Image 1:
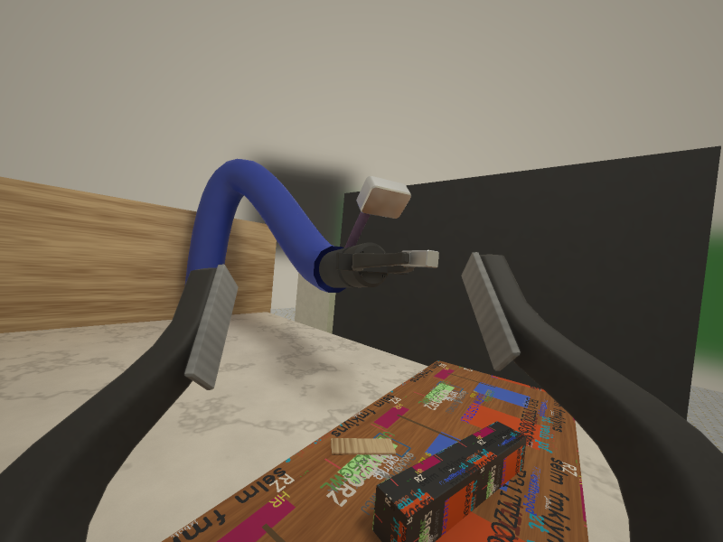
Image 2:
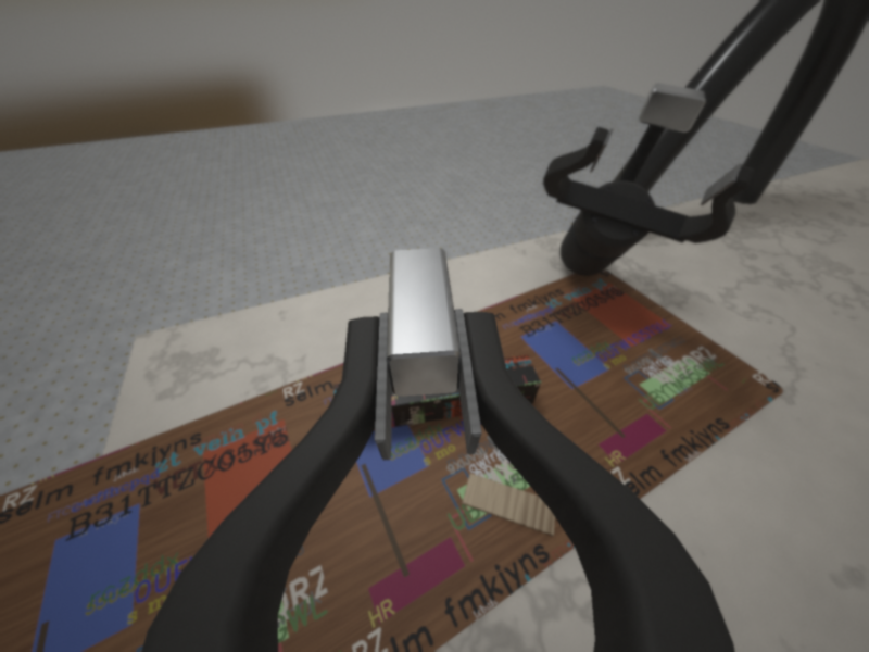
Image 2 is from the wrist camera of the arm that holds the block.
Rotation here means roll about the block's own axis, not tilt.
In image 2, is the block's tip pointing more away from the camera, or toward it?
Away

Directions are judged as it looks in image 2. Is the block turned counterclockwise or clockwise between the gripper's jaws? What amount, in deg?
1° counterclockwise

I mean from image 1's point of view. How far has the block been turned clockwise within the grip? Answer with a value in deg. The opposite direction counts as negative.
1
